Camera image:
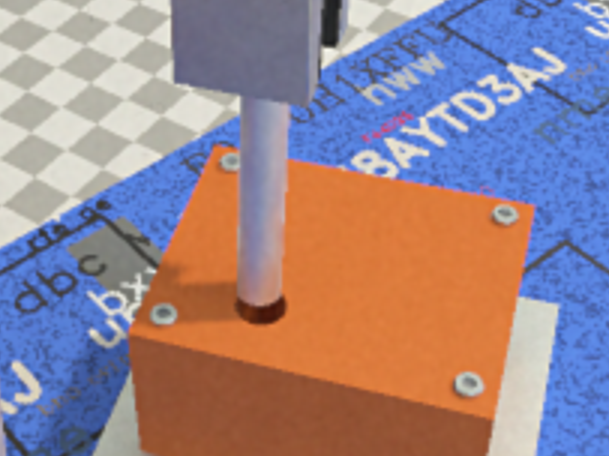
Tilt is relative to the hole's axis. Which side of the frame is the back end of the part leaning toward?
Right

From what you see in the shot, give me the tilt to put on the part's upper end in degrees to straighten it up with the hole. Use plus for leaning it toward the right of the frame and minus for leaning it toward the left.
-2°

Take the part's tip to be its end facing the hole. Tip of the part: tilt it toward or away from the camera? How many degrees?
Away, 6°

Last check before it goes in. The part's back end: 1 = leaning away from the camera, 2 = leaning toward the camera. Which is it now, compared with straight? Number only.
1
